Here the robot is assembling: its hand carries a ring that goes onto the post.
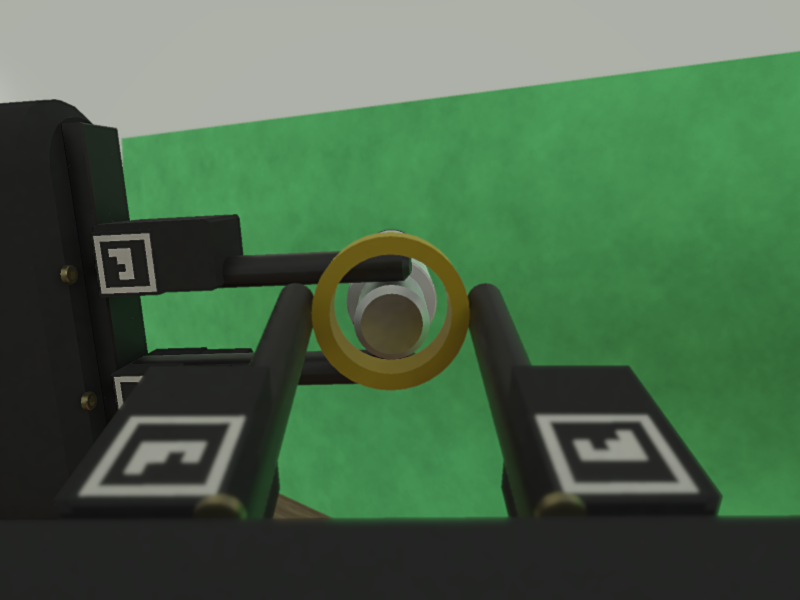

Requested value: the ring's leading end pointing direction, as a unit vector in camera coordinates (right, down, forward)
[-0.01, -0.19, 0.98]
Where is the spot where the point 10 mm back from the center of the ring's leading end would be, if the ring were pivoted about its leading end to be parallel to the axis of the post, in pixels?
(390, 313)
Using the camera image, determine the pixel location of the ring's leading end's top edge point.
(390, 232)
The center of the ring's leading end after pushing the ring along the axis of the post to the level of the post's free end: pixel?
(390, 300)
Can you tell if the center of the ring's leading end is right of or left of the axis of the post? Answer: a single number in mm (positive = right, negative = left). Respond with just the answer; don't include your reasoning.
-0.3
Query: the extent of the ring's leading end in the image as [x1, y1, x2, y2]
[318, 232, 463, 374]
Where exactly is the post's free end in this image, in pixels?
(391, 324)
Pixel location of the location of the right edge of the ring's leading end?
(463, 304)
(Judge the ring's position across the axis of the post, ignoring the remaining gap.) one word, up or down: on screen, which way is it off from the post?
up
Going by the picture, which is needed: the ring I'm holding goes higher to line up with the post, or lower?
lower
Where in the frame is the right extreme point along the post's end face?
(422, 324)
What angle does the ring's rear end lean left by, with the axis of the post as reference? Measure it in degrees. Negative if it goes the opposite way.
0
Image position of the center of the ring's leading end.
(390, 305)
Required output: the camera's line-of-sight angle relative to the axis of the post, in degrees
13 degrees
